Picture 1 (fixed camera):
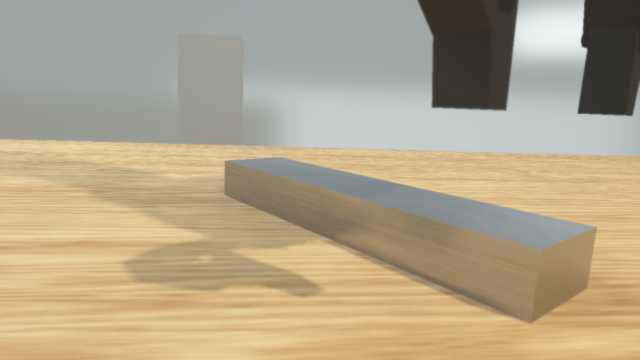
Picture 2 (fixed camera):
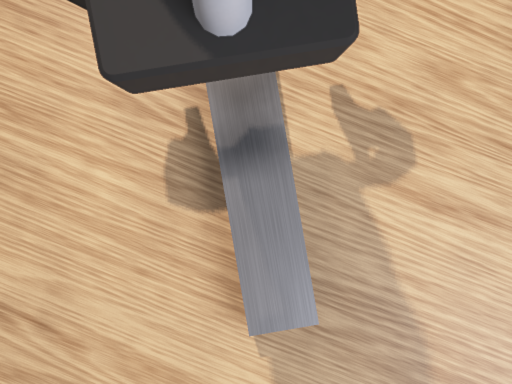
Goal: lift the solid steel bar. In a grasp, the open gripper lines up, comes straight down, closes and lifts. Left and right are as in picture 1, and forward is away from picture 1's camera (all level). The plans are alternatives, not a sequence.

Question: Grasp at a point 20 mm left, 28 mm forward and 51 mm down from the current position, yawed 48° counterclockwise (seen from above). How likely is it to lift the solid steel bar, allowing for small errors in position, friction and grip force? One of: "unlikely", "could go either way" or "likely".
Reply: unlikely

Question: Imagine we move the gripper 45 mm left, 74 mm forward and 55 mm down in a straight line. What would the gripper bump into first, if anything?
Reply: Nothing

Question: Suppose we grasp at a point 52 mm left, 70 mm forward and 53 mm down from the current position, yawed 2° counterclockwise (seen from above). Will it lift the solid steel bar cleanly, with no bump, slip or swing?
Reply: Yes.

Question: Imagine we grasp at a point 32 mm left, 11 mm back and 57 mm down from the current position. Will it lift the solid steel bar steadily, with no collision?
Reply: No

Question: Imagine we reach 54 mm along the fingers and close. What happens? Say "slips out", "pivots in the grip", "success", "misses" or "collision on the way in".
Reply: pivots in the grip

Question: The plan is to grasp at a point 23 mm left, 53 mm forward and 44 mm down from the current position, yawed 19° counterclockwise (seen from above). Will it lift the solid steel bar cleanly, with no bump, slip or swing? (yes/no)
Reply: no

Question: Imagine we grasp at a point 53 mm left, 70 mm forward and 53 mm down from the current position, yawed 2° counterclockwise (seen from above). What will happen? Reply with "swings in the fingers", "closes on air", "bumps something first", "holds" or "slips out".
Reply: holds

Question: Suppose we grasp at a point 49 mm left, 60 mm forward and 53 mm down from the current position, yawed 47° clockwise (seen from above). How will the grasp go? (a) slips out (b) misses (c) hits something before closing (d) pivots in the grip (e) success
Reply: c

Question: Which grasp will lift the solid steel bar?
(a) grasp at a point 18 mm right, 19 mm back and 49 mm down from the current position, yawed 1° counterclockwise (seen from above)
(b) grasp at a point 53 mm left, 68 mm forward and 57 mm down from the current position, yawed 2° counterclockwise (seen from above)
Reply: (b)
